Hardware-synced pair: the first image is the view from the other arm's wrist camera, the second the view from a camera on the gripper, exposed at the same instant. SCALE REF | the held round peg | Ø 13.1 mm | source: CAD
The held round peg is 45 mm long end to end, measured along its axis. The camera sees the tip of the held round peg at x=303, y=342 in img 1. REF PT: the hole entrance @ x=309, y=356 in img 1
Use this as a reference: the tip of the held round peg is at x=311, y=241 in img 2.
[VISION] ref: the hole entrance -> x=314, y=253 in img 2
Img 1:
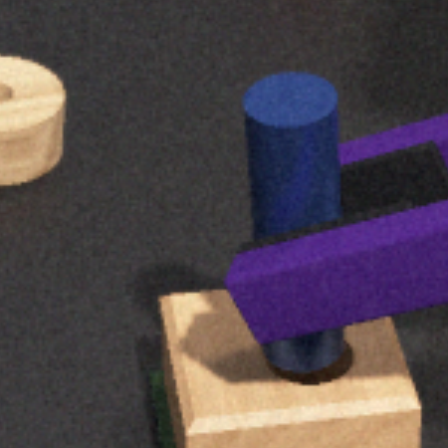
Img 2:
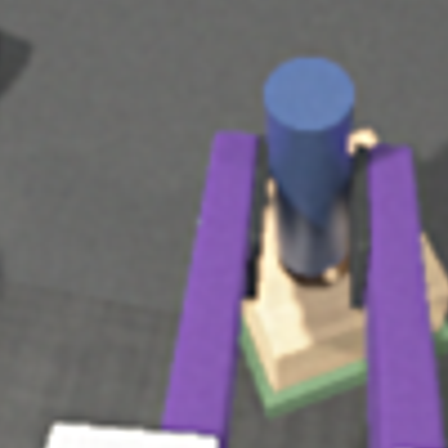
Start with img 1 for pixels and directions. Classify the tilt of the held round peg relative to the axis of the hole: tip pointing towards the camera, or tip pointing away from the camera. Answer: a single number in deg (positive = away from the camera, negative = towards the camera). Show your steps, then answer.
Tip at x=303, y=342
30 mm back along its center line: x=294, y=188
If it were straight, that would be at x=304, y=182
The difference has a component of 5.1 px towards the camera
At about 4.01 px/mm, that's 5.1 / 4.01 = 1.3 mm
Its tail end leans asin(1.3 / 30) = 2° that way, so its tip points away from the camera
=> 2
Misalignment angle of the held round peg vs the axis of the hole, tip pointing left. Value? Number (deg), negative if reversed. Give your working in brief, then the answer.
Tip at x=303, y=342
30 mm back along its center line: x=294, y=188
If it were straight, that would be at x=304, y=182
The difference has a component of 9.5 px left
At about 6.97 px/mm, that's 9.5 / 6.97 = 1.4 mm
Its tail end leans asin(1.4 / 30) = 3° that way, so its tip points right
=> -3
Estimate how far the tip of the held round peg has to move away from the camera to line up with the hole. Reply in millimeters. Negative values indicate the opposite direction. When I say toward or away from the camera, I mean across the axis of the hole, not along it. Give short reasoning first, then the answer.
Img 1: tip at x=303, y=342, hole at x=309, y=356
Img 2: tip at x=311, y=241, hole at x=314, y=253
Let g be the gap along the axis, d the offset away from img 1's camera, and s the offset to the right in img 1
s ≈ -1.0 mm
In img 1 it looks 2.0 mm out along the axis: 0.76 g + 0.64 d = 2.0
In img 2 it looks -0.9 mm across the axis (right is positive): 0.95 d + 0.3 s = -0.9
Solving: g = 3.2 mm, d = -0.6 mm
=> 0.6
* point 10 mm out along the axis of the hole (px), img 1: x=309, y=305
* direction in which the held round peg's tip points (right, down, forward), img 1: [0.09, 0.74, 0.67]
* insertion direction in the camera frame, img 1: [0.04, 0.76, 0.64]
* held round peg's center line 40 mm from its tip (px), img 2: x=309, y=114
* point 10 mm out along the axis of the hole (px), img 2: x=317, y=228
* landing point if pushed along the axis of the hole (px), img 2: x=310, y=249
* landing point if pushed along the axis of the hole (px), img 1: x=302, y=358
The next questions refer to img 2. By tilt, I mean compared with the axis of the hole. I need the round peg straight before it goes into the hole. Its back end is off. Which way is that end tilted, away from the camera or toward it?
Away from the camera.
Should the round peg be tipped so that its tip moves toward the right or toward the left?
Its tip should move toward the left.
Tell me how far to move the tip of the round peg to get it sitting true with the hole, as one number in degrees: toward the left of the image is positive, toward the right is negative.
3°
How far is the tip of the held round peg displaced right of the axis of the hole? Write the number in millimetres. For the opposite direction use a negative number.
-0.9
